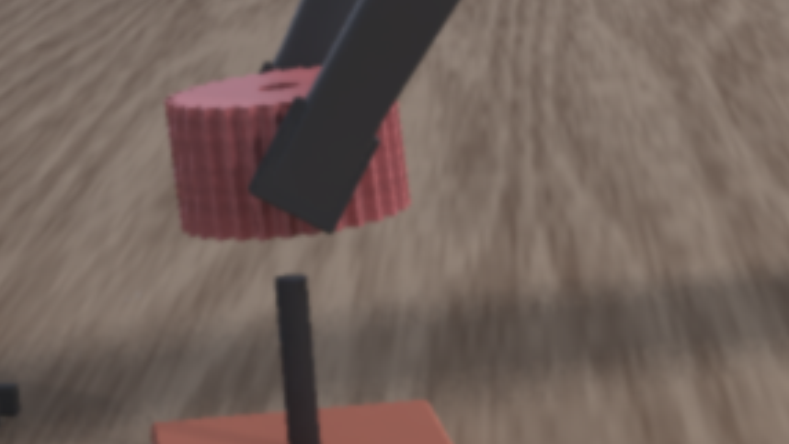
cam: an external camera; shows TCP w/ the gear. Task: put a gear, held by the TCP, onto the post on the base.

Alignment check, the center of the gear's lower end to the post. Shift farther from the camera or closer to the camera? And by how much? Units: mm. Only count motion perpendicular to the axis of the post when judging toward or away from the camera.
Hard to tell from this view: somewhere between 6.0 mm closer and 4.0 mm farther. I'd look again from closer, or from another side.
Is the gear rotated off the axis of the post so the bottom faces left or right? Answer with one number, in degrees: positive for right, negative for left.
+3
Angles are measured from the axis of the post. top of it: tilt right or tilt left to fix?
right
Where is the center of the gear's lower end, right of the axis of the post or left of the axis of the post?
Right
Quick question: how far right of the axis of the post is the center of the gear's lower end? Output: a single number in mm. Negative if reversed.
+1.8
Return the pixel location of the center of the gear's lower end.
(295, 215)
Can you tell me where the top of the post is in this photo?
(290, 277)
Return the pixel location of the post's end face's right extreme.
(307, 276)
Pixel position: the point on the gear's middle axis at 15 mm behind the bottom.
(284, 131)
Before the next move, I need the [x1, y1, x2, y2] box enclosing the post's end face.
[274, 274, 307, 281]
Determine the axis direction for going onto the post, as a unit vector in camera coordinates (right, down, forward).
[0.09, 0.99, 0.08]
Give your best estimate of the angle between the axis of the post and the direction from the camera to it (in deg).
78
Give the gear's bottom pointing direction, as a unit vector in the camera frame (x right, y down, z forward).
[0.14, 0.99, 0.07]
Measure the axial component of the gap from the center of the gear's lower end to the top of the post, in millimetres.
11.3
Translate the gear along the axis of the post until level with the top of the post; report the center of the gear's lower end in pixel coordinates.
(300, 277)
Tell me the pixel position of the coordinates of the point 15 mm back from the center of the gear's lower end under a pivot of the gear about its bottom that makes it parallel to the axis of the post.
(288, 131)
